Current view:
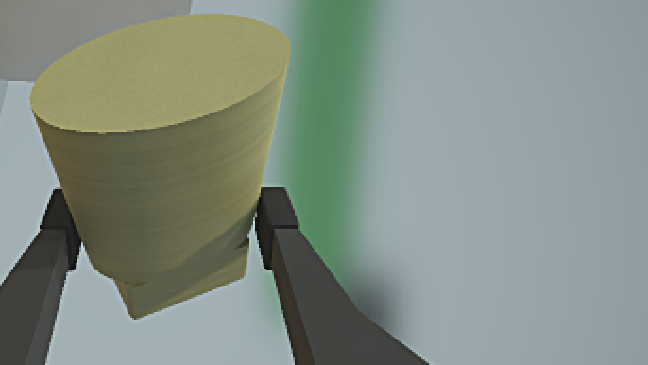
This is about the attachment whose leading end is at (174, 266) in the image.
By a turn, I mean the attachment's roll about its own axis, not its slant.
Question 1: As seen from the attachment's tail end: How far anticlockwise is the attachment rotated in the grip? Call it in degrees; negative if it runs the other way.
23
